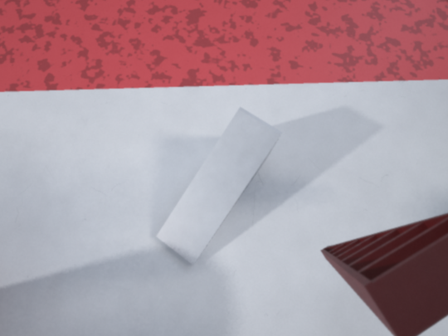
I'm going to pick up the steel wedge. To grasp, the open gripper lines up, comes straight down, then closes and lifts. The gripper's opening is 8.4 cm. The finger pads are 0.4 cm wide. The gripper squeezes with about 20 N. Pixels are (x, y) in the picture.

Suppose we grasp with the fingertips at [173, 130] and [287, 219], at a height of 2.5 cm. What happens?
It's held firmly, and lifts cleanly.
